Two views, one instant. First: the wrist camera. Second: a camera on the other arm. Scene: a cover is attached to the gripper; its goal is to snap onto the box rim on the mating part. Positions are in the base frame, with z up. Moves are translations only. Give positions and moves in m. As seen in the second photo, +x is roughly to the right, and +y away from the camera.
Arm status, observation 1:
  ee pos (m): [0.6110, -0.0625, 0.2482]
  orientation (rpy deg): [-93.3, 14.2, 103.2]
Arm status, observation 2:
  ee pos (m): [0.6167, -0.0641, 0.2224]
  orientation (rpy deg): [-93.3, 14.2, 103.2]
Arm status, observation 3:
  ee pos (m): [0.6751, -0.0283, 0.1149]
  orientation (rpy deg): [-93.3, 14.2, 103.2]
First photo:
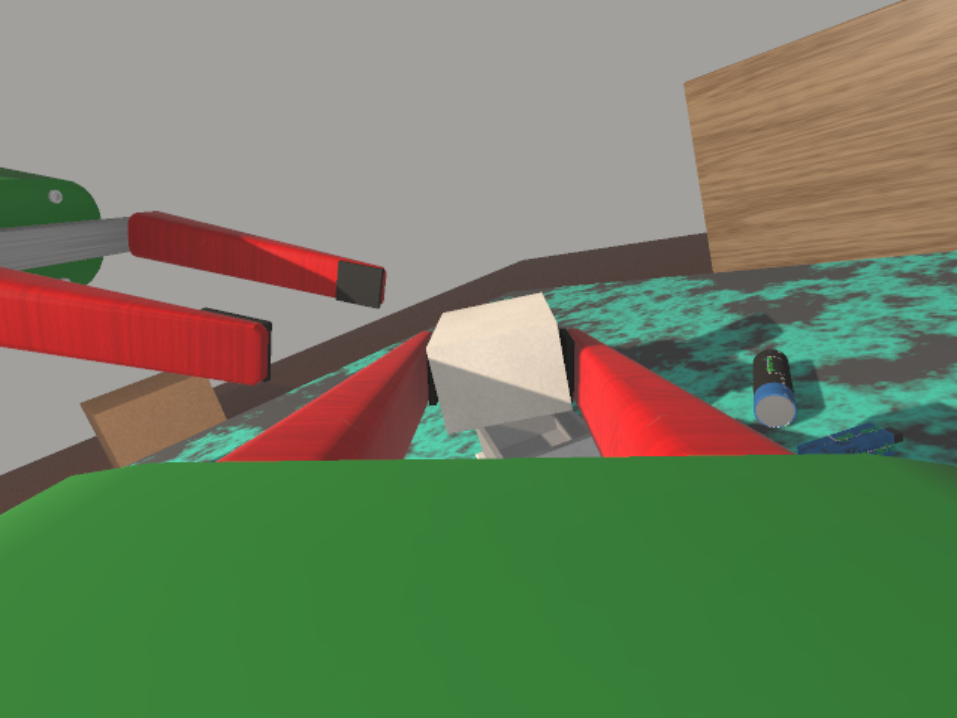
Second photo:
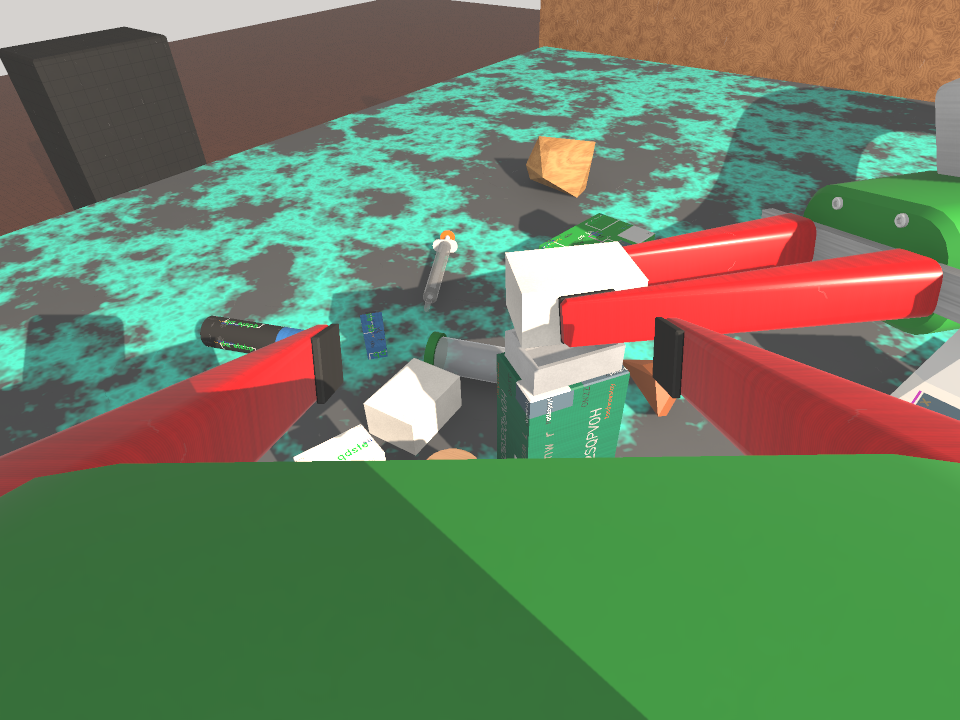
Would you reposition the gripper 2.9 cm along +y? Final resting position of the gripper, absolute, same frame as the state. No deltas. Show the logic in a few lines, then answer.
Now at [0.6751, -0.0283, 0.1149]
Move by [0.0000, 0.0290, 0.0000]
x: 0.6751 + 0.0000 = 0.6751
y: -0.0283 + 0.0290 = 0.0007
z: 0.1149 + 0.0000 = 0.1149
Answer: [0.6751, 0.0007, 0.1149]
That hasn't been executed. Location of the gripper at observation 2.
[0.6167, -0.0641, 0.2224]
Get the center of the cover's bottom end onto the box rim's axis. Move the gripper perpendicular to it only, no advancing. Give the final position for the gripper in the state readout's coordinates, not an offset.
[0.6737, -0.0247, 0.1149]
